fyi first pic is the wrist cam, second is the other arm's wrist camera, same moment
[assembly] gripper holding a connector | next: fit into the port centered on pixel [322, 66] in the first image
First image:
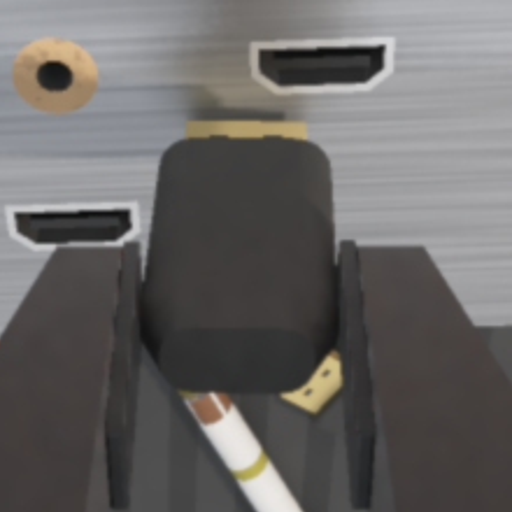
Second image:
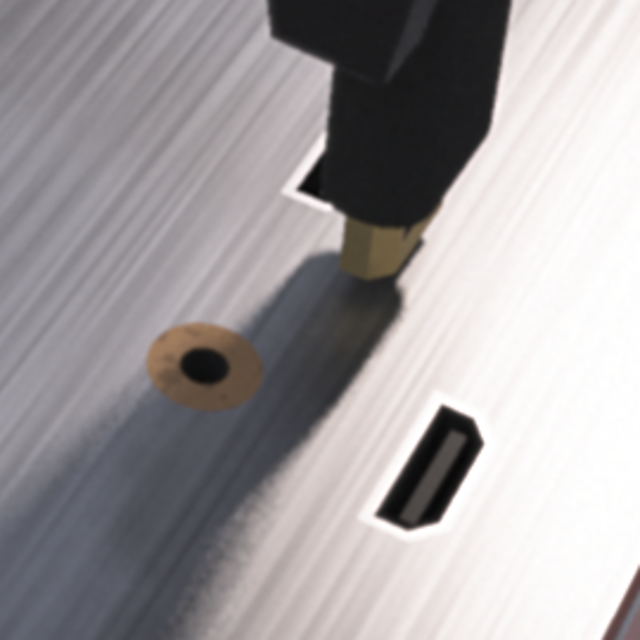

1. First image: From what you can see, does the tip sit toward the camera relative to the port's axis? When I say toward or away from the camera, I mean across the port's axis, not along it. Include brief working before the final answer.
The first image: tip at [246, 137], port at [322, 66]
The second image: tip at [396, 232], port at [352, 154]
Let g be the gap along the axis, d the offset away from the first image's camera, and s the offset to the right in the first image
s ≈ -9.2 mm
In the first image it looks 7.4 mm out along the axis: 0.5 g + 0.87 d + 0.04 s = 7.4
In the second image it looks -5.9 mm out along the axis: 0.73 g - 0.17 d + 0.66 s = -5.9
Solving: g = 2.0 mm, d = 7.8 mm
Answer: No
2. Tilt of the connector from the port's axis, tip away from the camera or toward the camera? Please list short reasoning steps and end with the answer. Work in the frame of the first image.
Tip at [246, 137]
30 mm back along its center line: [240, 276]
If it were straight, that would be at [247, 294]
The difference has a component of 17.7 px toward the camera
At about 7.78 px/mm, that's 17.7 / 7.78 = 2.3 mm
Its back end leans asin(2.3 / 30) = 4° that way, so its tip points away from the camera
Answer: Away
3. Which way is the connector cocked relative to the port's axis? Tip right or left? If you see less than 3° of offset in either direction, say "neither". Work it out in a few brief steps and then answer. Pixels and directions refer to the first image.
Tip at [246, 137]
30 mm back along its center line: [240, 276]
If it were straight, that would be at [247, 294]
The difference has a component of 6.0 px left
At about 9.82 px/mm, that's 6.0 / 9.82 = 0.6 mm
Its back end leans asin(0.6 / 30) = 1° that way, so its tip points right
Answer: neither
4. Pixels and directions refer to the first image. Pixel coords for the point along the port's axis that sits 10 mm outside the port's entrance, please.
[326, 111]
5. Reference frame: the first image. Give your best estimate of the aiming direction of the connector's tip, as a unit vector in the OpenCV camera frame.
[0.04, -0.53, 0.84]
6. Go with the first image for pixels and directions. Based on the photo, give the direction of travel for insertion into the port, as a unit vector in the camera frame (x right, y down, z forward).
[0.01, -0.60, 0.80]
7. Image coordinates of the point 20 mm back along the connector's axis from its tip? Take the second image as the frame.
[419, 62]
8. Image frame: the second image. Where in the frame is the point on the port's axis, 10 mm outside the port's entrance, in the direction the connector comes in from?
[370, 75]
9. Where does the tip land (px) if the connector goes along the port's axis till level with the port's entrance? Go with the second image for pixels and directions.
[392, 248]
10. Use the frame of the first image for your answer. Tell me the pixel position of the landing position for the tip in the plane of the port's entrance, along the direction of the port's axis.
[246, 128]
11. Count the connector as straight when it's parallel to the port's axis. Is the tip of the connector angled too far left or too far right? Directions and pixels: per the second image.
Too far right
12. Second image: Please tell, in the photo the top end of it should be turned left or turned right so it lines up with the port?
right
